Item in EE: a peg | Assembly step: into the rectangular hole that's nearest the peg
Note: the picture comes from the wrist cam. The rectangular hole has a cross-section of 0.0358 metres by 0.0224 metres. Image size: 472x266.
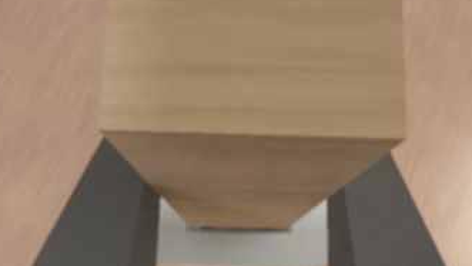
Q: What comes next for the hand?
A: It's lined up and straight, so slide it straight in.
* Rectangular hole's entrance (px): [240, 200]
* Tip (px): [239, 197]
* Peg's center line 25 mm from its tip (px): [240, 186]
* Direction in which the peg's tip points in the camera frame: [-0.04, 0.20, 0.98]
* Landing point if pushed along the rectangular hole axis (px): [239, 202]
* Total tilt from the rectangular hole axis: 2 degrees
